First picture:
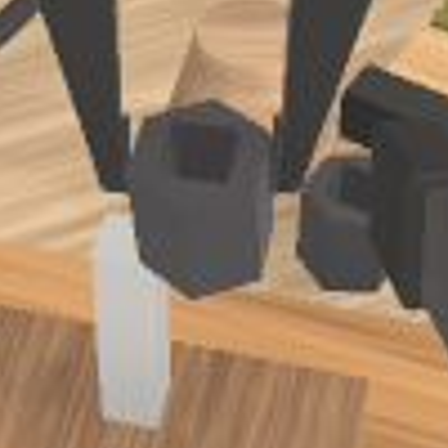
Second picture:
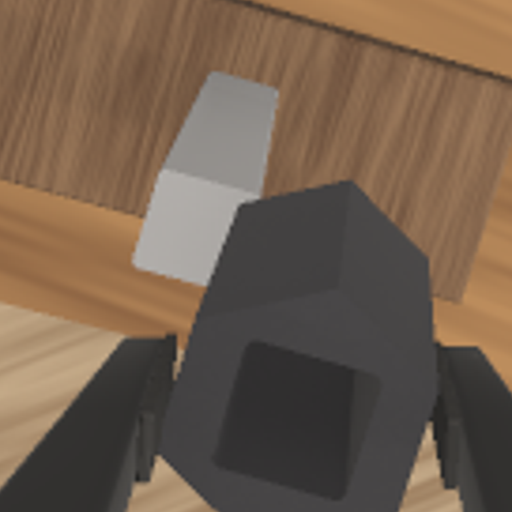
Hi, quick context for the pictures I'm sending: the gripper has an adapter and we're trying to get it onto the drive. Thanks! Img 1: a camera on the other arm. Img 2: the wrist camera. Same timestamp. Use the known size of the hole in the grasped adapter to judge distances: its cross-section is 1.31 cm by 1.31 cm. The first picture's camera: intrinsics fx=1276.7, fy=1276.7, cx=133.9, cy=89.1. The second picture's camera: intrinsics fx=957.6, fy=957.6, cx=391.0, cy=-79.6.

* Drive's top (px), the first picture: [129, 240]
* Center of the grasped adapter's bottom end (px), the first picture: [207, 244]
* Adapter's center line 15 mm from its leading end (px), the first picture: [202, 193]
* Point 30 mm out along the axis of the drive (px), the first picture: [125, 128]
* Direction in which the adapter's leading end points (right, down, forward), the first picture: [0.10, 0.71, 0.70]
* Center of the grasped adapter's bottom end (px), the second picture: [318, 282]
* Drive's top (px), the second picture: [196, 230]
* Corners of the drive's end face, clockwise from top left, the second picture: [160, 167], [262, 195], [231, 293], [130, 266]
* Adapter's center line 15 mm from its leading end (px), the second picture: [307, 353]
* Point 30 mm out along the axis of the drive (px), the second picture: [154, 360]
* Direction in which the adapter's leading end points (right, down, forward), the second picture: [0.00, -0.12, 0.99]
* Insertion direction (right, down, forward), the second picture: [-0.08, -0.07, 0.99]
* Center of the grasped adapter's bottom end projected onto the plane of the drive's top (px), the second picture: [318, 268]
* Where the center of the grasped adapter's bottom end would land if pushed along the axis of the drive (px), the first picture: [207, 257]
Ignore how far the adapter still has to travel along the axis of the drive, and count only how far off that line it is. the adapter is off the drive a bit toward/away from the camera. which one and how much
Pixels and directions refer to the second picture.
away, 3 mm
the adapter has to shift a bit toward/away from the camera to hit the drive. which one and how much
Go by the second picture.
toward, 3 mm
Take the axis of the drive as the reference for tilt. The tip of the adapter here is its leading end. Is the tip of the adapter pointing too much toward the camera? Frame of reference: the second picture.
Yes
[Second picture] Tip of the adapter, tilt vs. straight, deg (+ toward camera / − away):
3.4°
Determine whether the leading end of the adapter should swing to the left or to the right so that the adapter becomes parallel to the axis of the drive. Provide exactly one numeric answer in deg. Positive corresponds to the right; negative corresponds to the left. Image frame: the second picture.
-4.0
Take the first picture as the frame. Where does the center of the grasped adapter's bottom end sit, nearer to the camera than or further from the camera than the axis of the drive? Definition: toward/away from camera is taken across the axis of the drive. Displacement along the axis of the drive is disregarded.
Nearer
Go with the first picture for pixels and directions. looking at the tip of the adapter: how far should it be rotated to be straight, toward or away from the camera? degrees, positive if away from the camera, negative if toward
-3.0°
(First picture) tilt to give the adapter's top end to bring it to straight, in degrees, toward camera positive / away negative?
-3.0°
